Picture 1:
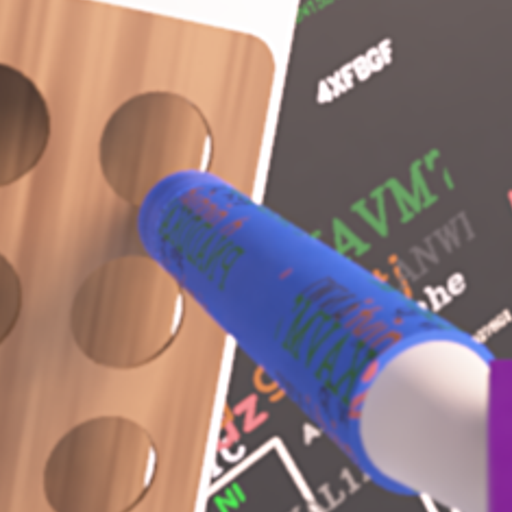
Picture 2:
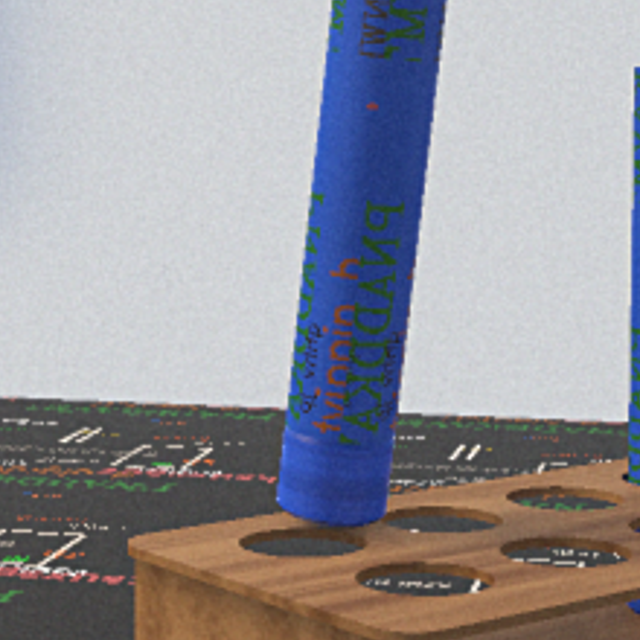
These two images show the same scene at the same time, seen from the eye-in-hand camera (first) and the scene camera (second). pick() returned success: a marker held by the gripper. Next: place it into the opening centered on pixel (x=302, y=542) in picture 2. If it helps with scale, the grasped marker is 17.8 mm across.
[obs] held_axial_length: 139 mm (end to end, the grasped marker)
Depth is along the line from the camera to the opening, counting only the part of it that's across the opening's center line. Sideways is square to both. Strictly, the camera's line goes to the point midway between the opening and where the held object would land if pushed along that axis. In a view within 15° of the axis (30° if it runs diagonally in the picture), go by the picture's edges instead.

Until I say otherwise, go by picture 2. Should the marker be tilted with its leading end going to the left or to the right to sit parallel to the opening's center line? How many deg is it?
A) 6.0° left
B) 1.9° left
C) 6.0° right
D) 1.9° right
C
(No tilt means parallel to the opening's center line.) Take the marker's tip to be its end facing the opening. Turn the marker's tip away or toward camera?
toward
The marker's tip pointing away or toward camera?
away
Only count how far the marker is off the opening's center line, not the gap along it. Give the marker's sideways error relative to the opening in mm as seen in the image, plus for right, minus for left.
+4 mm
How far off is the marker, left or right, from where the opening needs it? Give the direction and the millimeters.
4 mm right
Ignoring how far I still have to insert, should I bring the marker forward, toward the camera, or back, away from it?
I should bring it forward.
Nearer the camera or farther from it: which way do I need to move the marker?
Nearer the camera.
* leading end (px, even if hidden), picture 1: (188, 219)
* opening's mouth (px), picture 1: (157, 150)
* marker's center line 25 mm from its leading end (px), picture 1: (228, 252)
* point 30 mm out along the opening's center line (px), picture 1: (230, 179)
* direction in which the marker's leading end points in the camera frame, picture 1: [-0.43, -0.21, 0.88]
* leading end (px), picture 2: (330, 511)
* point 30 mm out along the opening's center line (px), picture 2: (303, 351)
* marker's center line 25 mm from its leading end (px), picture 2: (348, 361)
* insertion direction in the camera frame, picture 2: [0.00, 1.00, 0.07]
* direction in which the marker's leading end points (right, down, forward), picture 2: [-0.11, 0.98, 0.16]
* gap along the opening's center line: 2 mm
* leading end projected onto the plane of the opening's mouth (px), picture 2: (330, 525)
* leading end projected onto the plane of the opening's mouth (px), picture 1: (183, 217)
